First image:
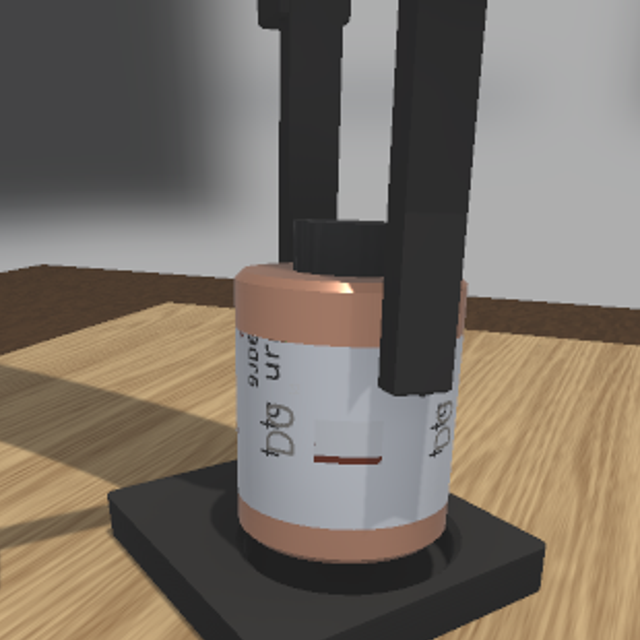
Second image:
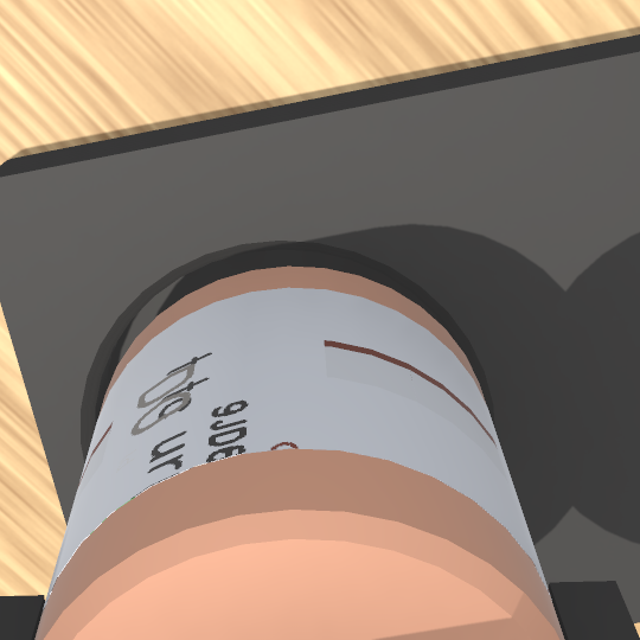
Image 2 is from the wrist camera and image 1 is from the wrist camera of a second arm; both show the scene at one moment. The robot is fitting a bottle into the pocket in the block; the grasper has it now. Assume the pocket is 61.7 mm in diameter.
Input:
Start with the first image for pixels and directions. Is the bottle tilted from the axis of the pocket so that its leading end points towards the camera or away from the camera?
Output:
towards
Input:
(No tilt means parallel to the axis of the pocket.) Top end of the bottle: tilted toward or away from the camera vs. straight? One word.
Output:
away
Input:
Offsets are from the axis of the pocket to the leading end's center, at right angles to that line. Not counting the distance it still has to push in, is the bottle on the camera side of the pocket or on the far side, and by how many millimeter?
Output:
On the far side, 0.6 mm.
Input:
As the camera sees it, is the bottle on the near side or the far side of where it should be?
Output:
the far side
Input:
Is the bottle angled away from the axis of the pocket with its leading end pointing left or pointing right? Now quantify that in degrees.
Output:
2° left
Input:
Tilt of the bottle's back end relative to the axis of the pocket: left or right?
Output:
right
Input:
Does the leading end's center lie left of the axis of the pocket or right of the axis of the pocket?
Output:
left
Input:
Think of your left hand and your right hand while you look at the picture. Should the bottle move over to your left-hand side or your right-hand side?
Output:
It should move over to the right-hand side.
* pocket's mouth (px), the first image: (348, 533)
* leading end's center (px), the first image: (341, 520)
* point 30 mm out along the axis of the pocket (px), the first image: (349, 437)
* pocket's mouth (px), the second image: (286, 440)
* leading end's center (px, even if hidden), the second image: (294, 442)
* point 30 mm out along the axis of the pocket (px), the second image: (276, 535)
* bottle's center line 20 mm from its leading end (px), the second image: (295, 511)
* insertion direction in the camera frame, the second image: [0.03, -0.32, 0.95]
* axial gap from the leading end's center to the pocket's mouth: 0.0039 m
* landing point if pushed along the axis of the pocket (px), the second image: (295, 431)
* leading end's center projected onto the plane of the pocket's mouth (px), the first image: (341, 532)
